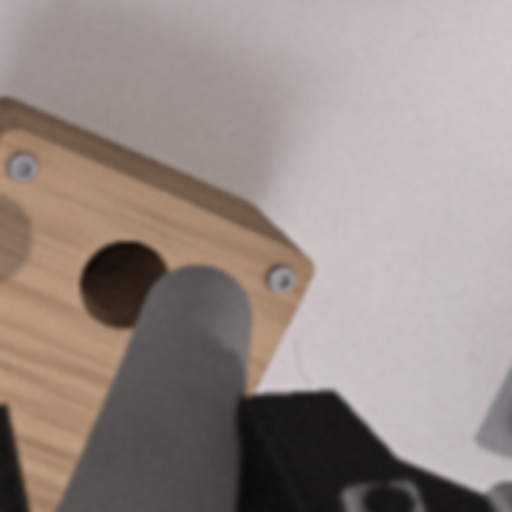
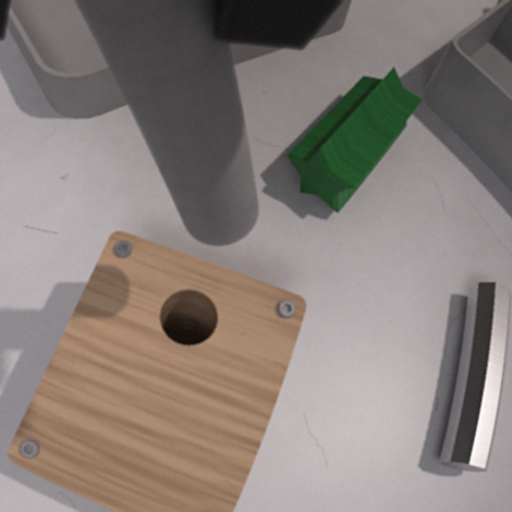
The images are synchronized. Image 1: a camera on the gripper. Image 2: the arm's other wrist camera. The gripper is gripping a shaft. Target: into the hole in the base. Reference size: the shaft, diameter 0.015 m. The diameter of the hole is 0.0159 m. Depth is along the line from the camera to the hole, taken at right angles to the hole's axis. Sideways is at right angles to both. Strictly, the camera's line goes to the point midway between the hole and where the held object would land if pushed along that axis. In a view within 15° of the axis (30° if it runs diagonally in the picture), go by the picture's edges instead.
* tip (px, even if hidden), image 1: (198, 314)
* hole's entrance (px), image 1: (125, 285)
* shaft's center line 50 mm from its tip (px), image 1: (164, 449)
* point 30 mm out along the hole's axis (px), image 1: (150, 341)
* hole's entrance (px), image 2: (188, 317)
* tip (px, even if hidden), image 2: (221, 215)
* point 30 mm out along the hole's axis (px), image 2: (197, 277)
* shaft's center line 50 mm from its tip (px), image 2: (152, 7)
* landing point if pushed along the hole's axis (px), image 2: (203, 288)
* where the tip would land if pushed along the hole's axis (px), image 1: (152, 239)

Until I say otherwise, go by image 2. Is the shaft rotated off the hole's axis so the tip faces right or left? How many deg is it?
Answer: right, 14 degrees

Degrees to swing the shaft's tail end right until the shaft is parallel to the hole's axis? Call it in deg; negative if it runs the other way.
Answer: 14

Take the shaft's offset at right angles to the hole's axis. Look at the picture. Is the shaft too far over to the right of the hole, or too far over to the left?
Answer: right

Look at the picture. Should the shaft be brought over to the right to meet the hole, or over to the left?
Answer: left

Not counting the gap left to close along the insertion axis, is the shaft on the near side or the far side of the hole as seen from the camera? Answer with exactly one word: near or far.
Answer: far

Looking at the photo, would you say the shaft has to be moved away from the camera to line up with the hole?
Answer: No
